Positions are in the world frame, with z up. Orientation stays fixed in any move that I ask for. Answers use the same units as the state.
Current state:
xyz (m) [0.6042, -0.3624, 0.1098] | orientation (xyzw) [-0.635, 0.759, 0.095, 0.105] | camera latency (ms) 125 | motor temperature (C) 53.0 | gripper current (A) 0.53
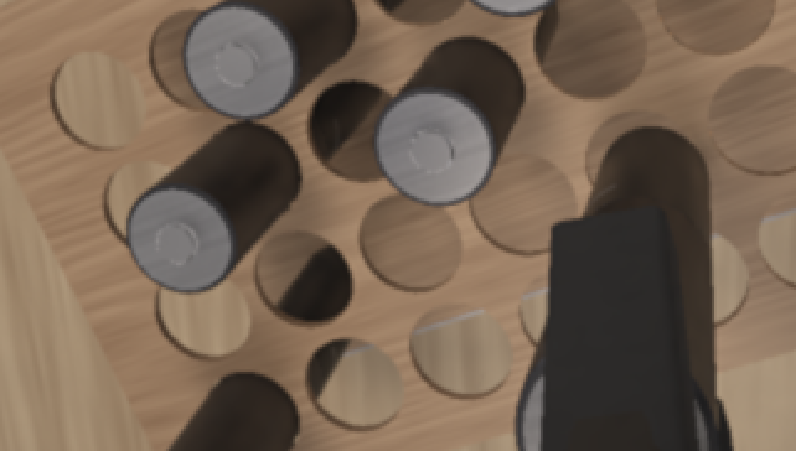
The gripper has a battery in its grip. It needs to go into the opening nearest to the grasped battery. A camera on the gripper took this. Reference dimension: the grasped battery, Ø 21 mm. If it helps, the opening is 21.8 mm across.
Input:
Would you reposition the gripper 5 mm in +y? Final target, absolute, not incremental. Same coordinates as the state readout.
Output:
[0.6042, -0.3574, 0.1098]
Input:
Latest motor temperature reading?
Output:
53.0 C
